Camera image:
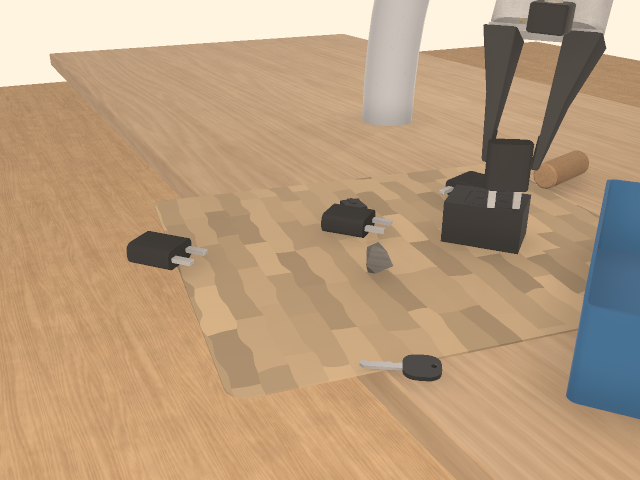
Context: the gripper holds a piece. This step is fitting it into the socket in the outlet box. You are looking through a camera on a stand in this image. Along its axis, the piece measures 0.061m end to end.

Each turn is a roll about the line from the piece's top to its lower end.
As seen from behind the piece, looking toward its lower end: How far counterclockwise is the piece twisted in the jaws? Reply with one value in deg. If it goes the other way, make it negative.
26

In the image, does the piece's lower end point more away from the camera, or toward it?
away
